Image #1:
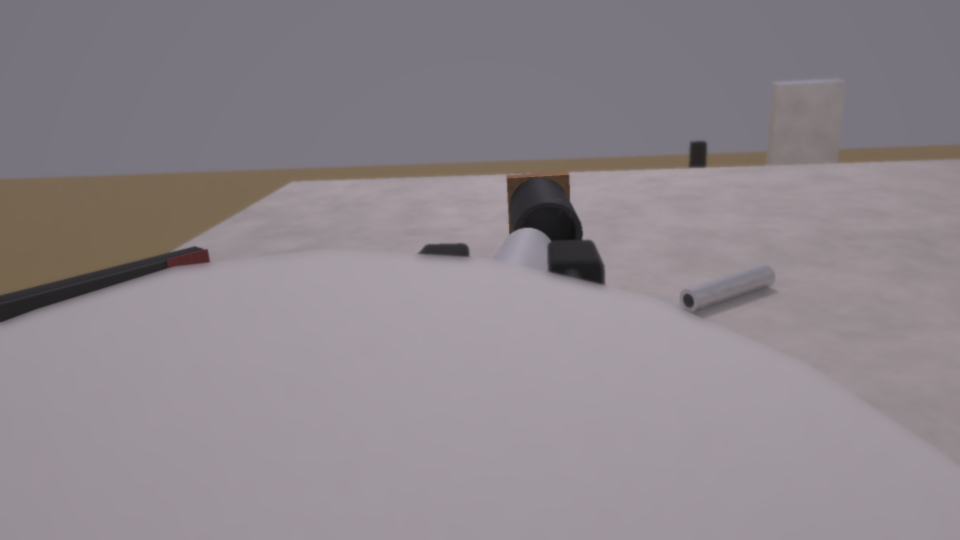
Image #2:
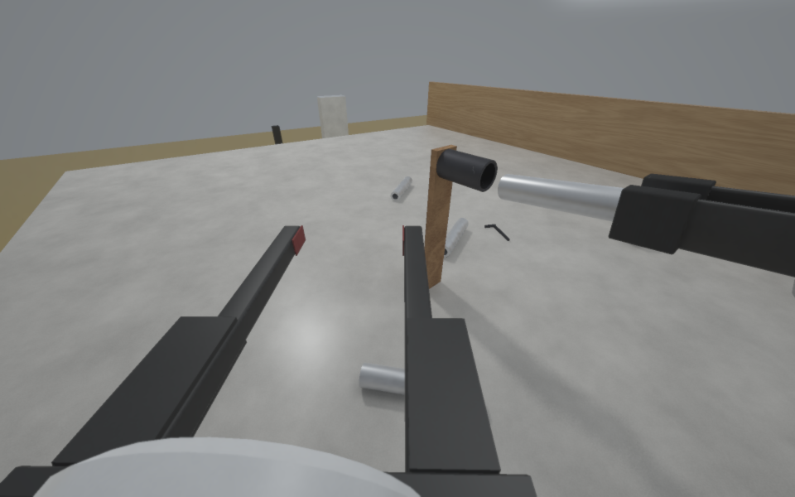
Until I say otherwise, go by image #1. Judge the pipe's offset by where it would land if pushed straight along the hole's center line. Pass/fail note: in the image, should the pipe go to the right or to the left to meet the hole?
To the right
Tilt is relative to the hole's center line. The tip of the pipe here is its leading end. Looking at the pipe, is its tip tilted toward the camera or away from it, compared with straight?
away
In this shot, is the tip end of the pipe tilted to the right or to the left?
It's tilted to the right.
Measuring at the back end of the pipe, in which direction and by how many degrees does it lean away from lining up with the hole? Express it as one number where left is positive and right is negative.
+4°
